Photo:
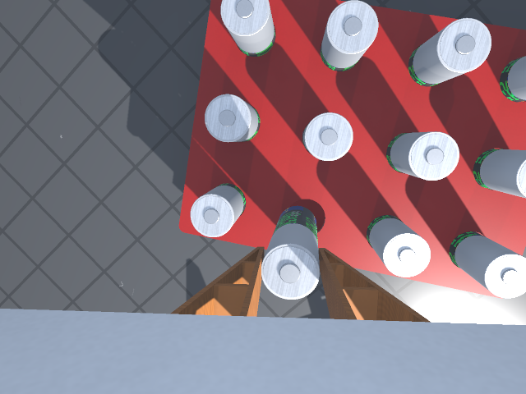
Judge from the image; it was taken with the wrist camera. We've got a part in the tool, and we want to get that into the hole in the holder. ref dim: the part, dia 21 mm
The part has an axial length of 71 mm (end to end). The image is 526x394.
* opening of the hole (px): (305,218)
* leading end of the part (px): (297,224)
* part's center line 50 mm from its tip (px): (292,253)
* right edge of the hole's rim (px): (325,218)
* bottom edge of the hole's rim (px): (305,236)
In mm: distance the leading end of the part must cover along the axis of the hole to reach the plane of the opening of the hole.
Hard to tell when looking along the axis: probably 1 to 21 mm. A side view would help.
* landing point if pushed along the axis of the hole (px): (297,222)
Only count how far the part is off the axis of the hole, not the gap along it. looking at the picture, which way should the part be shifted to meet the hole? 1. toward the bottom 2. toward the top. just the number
2
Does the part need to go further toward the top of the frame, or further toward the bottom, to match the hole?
Further toward the top
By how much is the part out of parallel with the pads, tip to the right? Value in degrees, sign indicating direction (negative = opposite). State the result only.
4
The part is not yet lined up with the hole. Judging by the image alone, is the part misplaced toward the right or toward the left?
Toward the left
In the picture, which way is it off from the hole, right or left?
left
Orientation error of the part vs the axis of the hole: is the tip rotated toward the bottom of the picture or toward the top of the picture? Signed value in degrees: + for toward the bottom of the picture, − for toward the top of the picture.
0
